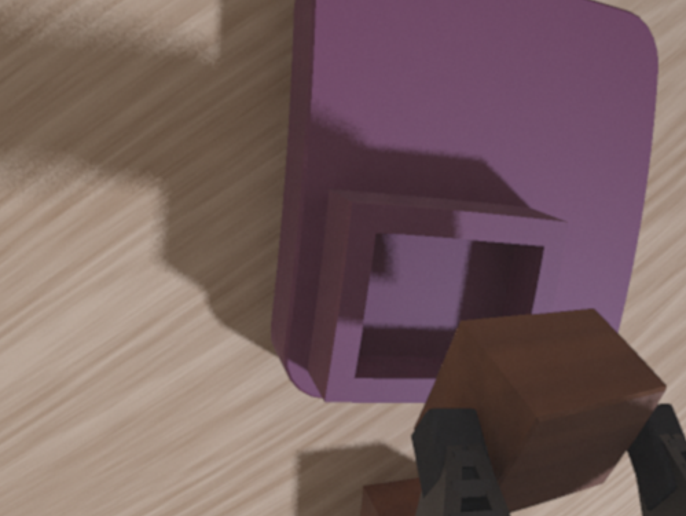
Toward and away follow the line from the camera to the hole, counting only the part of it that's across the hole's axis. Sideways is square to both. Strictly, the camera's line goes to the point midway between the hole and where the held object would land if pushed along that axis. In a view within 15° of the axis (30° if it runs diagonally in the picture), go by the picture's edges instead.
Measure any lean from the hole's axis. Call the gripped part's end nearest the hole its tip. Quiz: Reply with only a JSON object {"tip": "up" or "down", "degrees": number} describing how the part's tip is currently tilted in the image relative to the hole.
{"tip": "up", "degrees": 9}
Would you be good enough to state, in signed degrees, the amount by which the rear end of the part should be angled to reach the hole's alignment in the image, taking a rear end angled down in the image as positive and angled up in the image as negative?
-9°
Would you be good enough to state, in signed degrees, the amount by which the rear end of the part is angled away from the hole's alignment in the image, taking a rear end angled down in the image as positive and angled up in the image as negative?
+9°
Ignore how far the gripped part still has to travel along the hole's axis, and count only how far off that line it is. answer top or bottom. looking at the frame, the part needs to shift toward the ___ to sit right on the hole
top
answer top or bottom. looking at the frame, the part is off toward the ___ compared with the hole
bottom
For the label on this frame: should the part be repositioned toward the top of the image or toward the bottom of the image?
Top
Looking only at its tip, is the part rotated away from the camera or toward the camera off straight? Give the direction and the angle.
Toward the camera, 19°
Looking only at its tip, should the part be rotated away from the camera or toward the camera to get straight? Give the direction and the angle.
Away from the camera, 19°
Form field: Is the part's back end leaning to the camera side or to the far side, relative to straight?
The back end leans 19° to the far side.
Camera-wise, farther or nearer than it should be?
Farther
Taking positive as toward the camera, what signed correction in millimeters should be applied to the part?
+2.9 mm
